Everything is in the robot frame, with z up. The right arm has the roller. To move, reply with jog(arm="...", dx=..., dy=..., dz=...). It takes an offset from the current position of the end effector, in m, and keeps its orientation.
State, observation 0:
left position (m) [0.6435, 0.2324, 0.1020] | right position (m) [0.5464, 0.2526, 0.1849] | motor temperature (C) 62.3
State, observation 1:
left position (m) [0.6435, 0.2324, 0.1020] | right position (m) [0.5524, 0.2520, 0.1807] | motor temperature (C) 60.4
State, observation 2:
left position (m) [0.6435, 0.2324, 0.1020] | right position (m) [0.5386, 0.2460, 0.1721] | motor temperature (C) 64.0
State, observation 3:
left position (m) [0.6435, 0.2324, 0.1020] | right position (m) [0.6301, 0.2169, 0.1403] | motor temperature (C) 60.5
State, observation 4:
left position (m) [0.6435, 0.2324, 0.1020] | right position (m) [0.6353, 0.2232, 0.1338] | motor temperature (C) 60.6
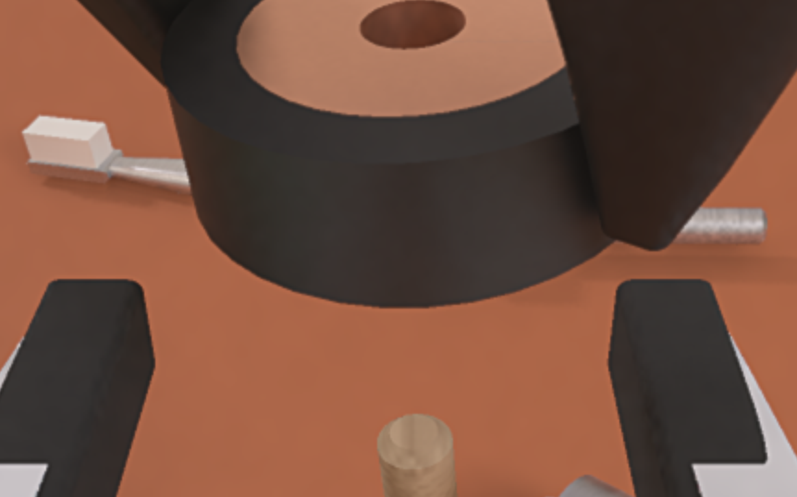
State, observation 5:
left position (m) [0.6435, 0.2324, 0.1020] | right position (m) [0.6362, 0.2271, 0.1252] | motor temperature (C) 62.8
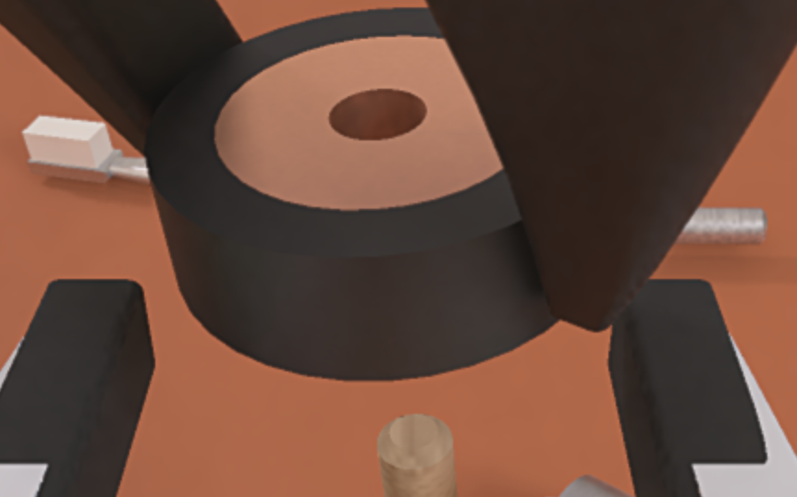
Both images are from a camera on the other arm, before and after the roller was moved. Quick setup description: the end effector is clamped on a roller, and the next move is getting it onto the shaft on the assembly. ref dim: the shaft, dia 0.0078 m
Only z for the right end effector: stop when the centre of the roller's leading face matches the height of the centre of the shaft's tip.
jog(arm="right", dx=0.0000, dy=0.0000, dz=-0.0245)

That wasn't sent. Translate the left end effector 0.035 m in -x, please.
jog(arm="left", dx=-0.0350, dy=0.0000, dz=0.0000)

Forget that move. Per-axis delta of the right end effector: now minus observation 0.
[0.0898, -0.0255, -0.0597]

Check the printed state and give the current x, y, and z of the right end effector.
[0.6362, 0.2271, 0.1252]
